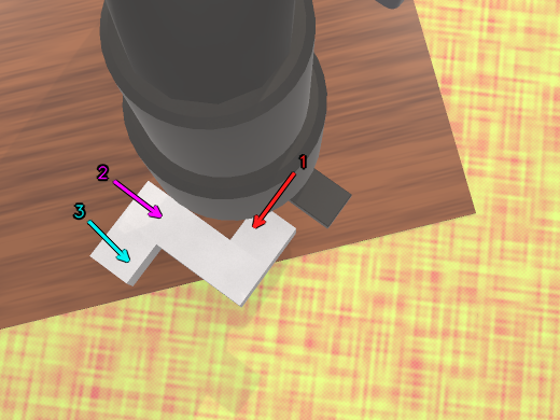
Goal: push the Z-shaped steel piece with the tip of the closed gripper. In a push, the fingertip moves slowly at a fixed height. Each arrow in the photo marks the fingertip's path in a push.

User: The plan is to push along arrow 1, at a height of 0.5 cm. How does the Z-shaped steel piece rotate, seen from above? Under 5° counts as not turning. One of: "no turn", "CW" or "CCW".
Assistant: CW
